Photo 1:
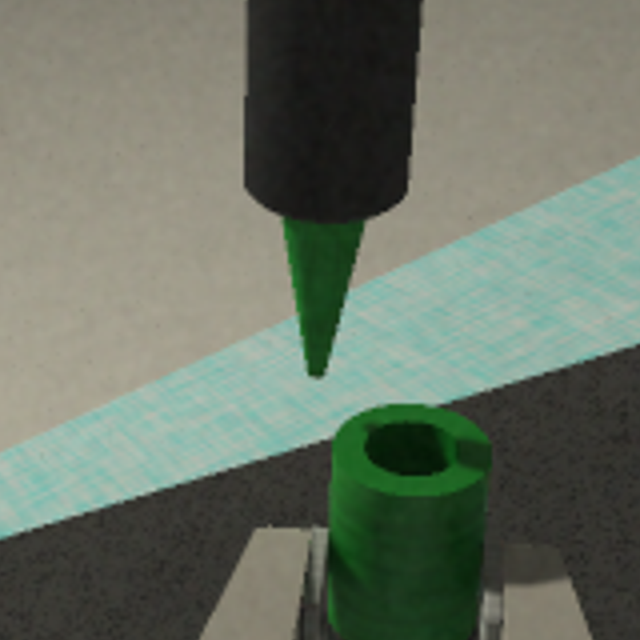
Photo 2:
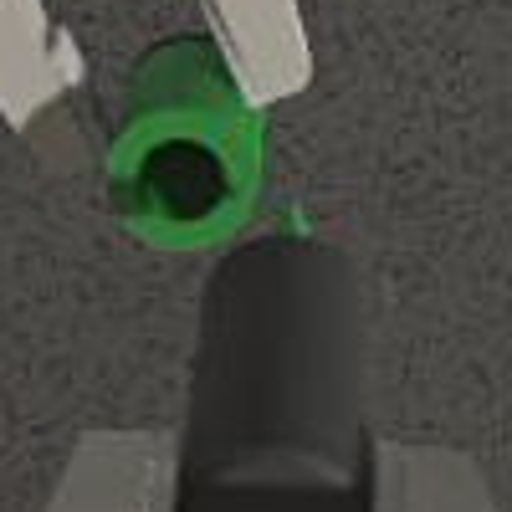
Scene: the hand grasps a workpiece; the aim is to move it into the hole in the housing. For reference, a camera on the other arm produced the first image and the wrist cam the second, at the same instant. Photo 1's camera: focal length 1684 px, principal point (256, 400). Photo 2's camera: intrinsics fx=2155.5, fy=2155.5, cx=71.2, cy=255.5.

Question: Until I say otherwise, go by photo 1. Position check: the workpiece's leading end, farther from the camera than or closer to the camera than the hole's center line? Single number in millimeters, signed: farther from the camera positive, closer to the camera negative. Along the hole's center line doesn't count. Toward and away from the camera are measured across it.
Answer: 6.6
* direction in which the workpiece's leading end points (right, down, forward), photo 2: [0.11, -0.45, 0.89]
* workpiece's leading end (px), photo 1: (316, 374)
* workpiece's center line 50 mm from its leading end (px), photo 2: (278, 425)
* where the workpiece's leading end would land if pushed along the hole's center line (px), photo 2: (290, 191)
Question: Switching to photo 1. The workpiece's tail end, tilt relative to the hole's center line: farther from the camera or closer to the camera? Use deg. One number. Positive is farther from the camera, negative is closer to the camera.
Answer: 2
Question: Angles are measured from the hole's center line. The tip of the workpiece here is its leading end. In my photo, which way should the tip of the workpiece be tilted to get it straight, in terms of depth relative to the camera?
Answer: Away from the camera
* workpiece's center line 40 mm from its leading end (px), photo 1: (331, 56)
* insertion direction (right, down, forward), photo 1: [0.00, 0.83, 0.56]
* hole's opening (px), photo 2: (181, 180)
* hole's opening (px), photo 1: (412, 448)
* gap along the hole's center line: 5.6 mm
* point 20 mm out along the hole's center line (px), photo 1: (421, 302)
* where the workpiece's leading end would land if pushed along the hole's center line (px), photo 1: (315, 412)
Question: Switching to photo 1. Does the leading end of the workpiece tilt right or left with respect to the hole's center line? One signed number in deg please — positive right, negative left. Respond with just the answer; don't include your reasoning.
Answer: -1
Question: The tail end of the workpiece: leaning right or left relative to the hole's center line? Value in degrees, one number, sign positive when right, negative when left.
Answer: 1
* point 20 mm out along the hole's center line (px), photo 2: (170, 248)
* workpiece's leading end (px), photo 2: (289, 209)
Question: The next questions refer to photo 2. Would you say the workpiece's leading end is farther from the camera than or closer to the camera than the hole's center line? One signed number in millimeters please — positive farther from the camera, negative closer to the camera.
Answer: 0.0
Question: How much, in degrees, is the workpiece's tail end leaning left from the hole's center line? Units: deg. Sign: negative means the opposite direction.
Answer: 0
